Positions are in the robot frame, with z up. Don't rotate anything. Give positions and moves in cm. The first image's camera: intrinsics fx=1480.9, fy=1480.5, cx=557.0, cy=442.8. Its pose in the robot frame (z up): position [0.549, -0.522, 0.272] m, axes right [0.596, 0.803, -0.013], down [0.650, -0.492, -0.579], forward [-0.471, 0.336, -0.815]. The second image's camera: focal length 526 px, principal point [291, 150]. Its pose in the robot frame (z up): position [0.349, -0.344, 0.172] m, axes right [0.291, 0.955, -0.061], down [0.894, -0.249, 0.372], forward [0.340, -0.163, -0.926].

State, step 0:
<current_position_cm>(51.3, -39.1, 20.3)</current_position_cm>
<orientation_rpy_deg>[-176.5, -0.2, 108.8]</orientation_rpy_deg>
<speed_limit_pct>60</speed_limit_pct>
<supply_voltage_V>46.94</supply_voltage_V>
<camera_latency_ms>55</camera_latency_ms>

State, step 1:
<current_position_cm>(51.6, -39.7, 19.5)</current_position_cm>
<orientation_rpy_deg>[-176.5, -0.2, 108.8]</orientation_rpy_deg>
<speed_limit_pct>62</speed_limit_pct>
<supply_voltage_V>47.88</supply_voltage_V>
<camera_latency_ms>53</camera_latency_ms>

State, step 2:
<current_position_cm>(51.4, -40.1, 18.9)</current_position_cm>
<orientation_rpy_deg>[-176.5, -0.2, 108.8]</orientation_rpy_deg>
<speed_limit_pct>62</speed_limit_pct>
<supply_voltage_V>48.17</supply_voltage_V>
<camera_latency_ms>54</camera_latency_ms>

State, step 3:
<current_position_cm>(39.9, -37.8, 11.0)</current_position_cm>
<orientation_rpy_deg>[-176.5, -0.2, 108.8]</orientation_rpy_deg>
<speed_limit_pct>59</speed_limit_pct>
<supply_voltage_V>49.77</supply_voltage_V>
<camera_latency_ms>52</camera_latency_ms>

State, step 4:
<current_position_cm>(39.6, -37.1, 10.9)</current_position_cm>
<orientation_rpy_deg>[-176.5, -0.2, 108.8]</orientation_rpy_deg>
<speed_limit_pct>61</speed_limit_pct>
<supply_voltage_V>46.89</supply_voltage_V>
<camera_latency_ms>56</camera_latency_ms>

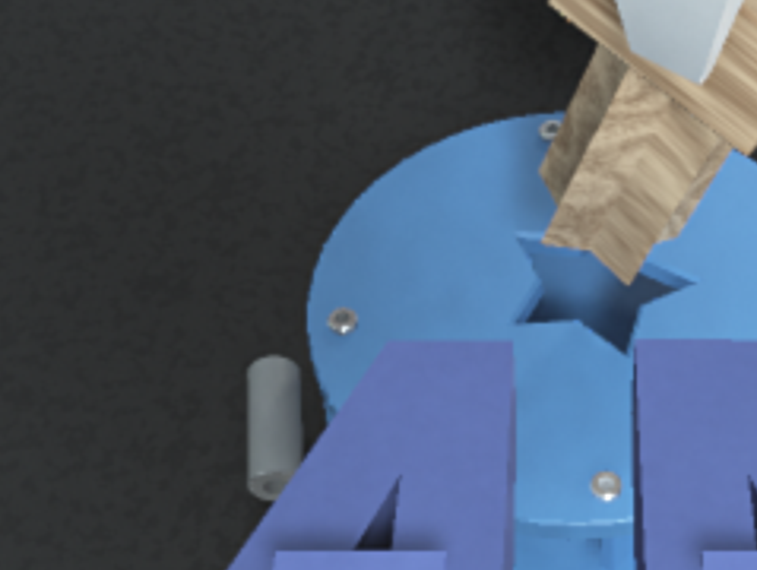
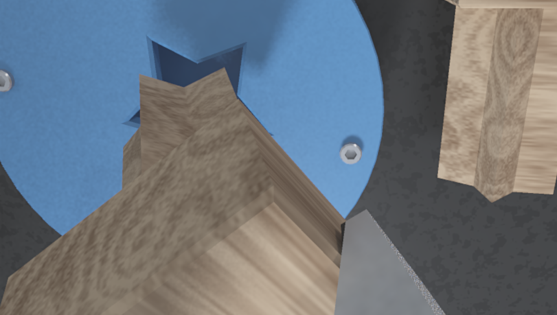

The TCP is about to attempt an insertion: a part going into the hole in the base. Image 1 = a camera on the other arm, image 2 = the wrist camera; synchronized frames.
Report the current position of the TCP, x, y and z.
(39.6, -37.1, 10.9)

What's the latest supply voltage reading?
46.89 V

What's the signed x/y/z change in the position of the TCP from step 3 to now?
(-0.3, 0.7, -0.1)

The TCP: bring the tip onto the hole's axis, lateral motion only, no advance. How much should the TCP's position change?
(0.0, -0.2, 0.0)
